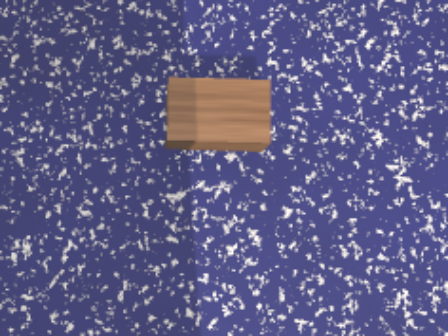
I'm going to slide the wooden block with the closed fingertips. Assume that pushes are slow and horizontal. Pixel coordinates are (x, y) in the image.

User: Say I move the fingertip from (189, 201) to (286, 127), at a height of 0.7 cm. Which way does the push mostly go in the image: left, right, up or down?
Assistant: right

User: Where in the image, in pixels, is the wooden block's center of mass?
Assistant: (216, 115)

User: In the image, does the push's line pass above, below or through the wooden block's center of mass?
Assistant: Below it

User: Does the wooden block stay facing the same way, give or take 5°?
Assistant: No
